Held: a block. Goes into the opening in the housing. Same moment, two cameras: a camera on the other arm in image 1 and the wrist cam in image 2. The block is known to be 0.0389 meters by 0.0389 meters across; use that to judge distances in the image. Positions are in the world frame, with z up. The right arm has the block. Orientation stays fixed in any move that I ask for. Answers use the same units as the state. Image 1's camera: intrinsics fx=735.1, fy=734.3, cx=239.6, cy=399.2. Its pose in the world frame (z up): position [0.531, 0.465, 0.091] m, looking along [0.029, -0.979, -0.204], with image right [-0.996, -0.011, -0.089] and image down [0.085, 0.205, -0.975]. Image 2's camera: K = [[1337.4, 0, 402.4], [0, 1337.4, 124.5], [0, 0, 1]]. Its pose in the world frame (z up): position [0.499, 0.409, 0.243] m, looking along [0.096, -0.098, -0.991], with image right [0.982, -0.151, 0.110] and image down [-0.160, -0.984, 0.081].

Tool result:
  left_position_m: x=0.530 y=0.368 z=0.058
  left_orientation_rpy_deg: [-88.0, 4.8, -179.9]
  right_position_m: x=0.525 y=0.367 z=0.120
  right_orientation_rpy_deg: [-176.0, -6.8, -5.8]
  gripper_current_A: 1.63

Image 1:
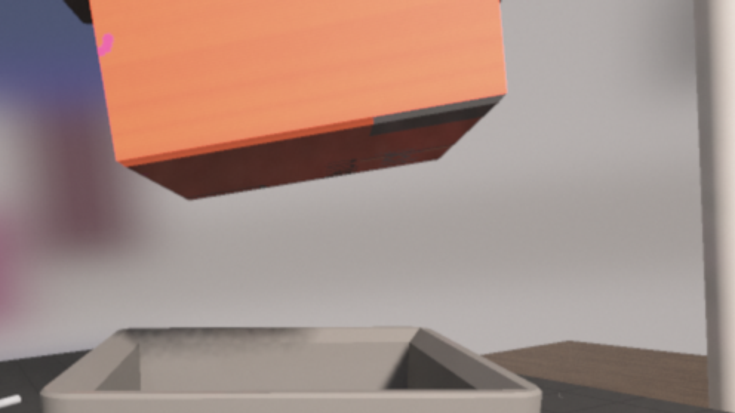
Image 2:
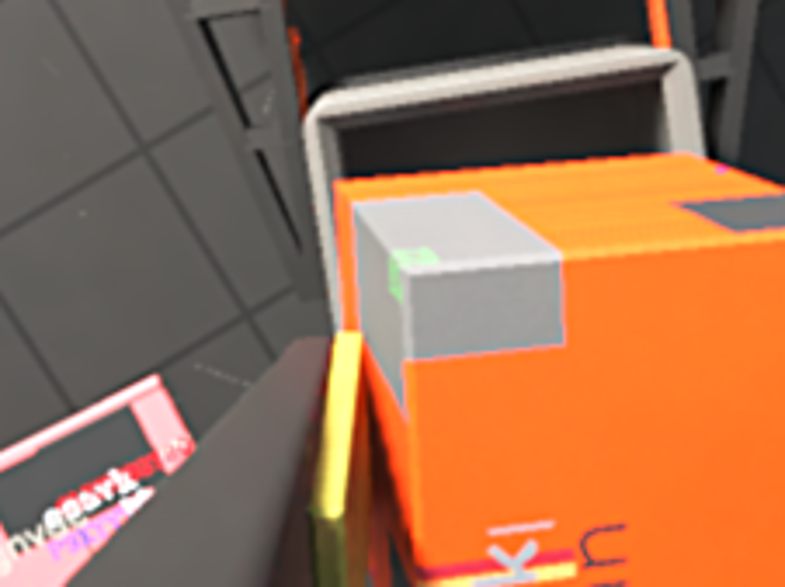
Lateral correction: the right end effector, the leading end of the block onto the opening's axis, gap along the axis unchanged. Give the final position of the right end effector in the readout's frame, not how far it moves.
x=0.529 y=0.370 z=0.120
